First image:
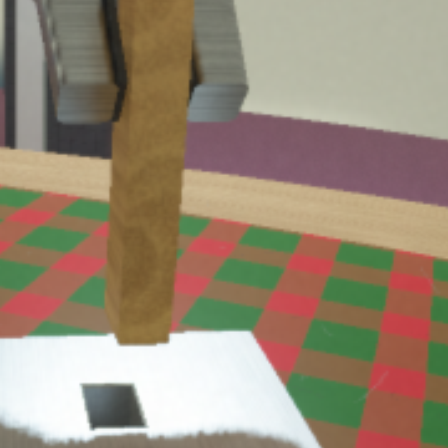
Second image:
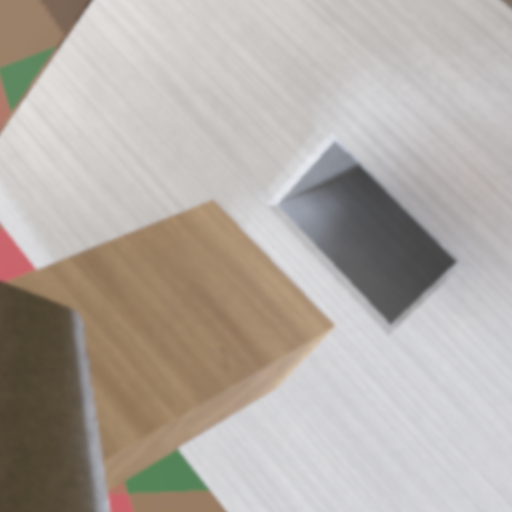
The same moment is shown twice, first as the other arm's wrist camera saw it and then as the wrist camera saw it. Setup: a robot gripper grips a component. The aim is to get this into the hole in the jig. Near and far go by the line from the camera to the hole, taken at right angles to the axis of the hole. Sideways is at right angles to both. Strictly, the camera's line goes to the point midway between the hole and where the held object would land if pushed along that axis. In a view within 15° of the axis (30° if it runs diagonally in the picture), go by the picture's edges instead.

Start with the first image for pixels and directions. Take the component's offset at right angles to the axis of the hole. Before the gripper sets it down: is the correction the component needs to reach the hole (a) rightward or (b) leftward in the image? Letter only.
b
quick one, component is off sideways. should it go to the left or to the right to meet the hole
to the left
